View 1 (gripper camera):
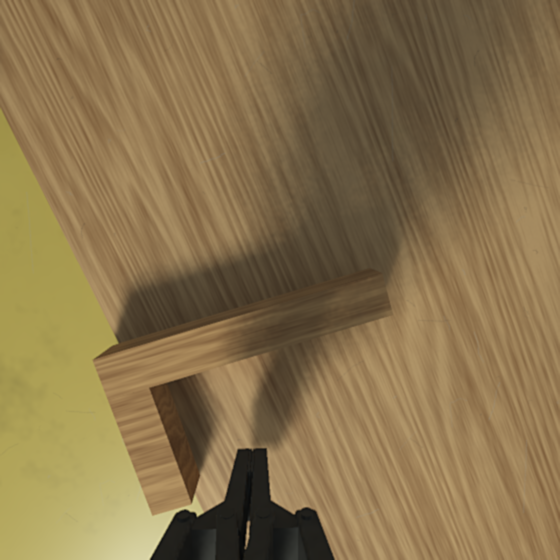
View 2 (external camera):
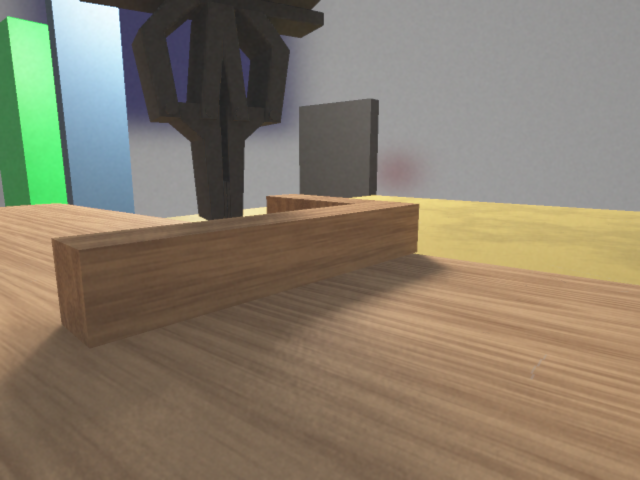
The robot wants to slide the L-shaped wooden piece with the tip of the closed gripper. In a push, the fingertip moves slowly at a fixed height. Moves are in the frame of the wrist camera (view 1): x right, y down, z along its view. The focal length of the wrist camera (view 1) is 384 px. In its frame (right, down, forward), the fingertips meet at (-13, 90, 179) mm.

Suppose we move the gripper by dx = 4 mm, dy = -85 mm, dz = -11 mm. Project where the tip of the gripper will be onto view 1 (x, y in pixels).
(259, 291)

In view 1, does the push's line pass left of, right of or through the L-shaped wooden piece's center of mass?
Right of it

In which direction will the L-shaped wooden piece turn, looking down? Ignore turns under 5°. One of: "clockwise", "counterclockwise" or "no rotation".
counterclockwise

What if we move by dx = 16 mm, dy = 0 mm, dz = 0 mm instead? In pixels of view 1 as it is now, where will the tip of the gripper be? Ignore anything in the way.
(286, 471)
